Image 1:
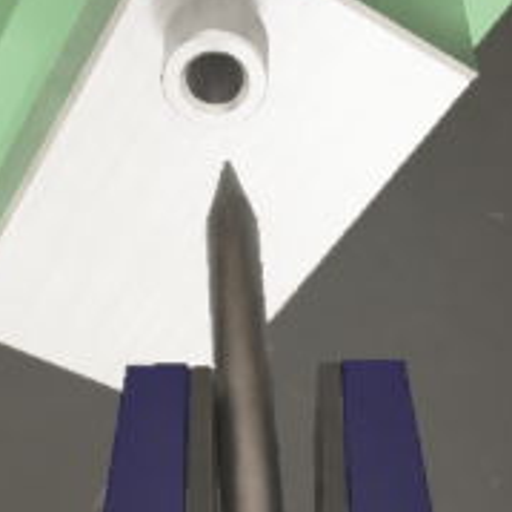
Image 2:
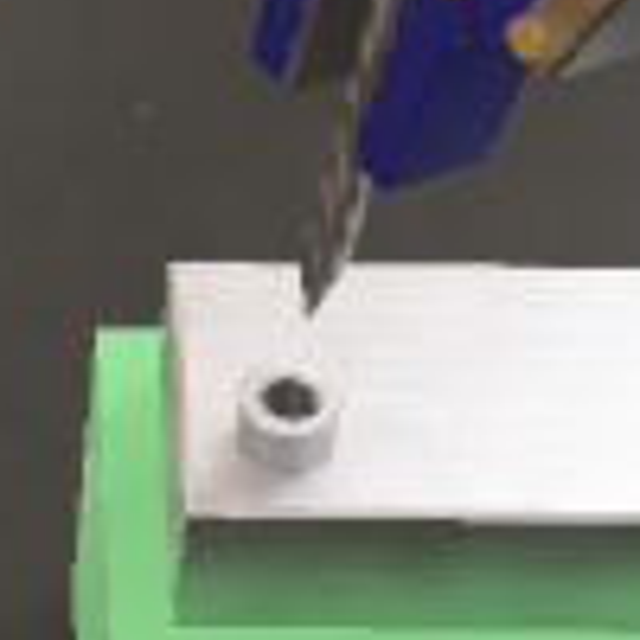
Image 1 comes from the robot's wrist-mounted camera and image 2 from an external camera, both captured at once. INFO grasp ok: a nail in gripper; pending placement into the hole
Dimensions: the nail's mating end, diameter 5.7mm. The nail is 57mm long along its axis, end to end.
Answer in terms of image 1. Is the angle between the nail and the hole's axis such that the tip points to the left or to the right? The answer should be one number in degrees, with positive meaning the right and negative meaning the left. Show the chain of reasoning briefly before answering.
Tip at (227, 162)
30 mm back along its center line: (244, 404)
If it were straight, that would be at (221, 364)
The difference has a component of 25.8 px to the right
At about 10.82 px/mm, that's 25.8 / 10.82 = 2.4 mm
Its back end leans asin(2.4 / 30) = 5° that way, so its tip points to the left
Answer: -5

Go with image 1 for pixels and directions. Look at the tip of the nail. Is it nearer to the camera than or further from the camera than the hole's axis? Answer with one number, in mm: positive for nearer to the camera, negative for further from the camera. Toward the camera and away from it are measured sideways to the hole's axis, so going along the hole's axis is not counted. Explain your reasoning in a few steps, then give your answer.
Image 1: tip at (227, 162), hole at (214, 83)
Image 2: tip at (307, 316), hole at (291, 395)
Let g be the gap along the axis, d the offset away from image 1's camera, and s the offset to the right in image 1
s ≈ 1.7 mm
In image 1 it looks 7.8 mm out along the axis: 0.53 g + 0.85 d - 0.01 s = 7.8
In image 2 it looks 0.6 mm across the axis (right is positive): 0.79 d - 0.62 s = 0.6
Solving: g = 11.4 mm, d = 2.1 mm
Answer: -2.1

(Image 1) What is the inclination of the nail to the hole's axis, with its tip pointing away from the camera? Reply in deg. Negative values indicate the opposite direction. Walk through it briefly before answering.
If it were straight, the nail would be seen about 36° from end-on
It's seen about 47° from end-on
Its back end leans 47 - 36 = 11° further from the camera, so its tip points nearer to the camera
Answer: -11

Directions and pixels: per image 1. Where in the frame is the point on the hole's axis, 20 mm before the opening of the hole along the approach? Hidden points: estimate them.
(209, 195)

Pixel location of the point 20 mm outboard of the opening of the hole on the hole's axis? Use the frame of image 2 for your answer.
(307, 283)

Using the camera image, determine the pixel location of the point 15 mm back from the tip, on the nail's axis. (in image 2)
(336, 217)

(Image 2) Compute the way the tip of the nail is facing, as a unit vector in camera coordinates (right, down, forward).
[-0.14, 0.76, 0.63]

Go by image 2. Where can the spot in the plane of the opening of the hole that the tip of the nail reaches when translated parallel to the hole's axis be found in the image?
(298, 379)

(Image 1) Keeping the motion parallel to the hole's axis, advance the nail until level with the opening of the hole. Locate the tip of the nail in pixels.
(229, 100)
